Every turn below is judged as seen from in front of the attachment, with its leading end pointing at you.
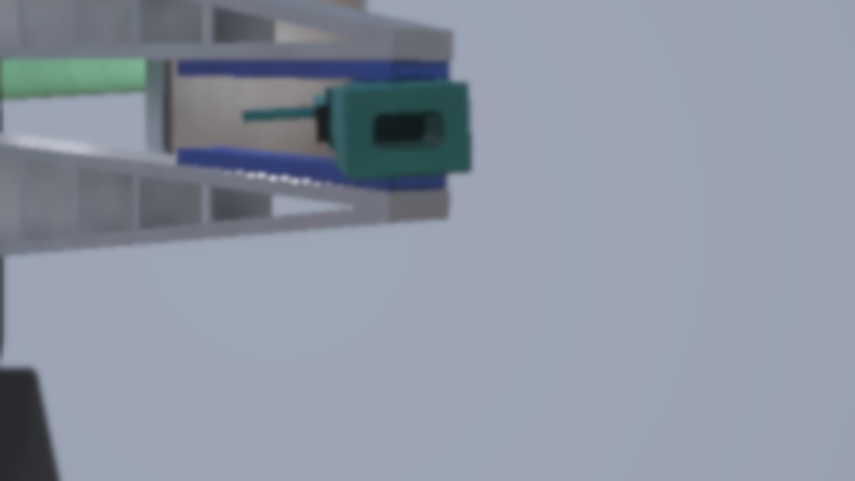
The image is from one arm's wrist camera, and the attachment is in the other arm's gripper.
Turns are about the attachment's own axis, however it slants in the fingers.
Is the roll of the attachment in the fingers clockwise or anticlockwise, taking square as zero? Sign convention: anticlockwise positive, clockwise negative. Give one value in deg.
4
